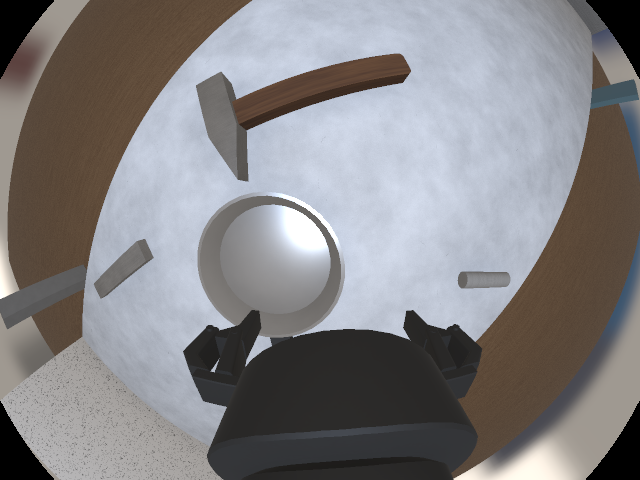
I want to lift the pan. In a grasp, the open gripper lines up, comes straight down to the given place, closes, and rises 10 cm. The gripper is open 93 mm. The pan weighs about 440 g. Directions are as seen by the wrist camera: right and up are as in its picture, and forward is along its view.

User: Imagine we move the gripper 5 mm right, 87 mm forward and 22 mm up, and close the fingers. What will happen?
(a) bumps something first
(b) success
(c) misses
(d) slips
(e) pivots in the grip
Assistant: e
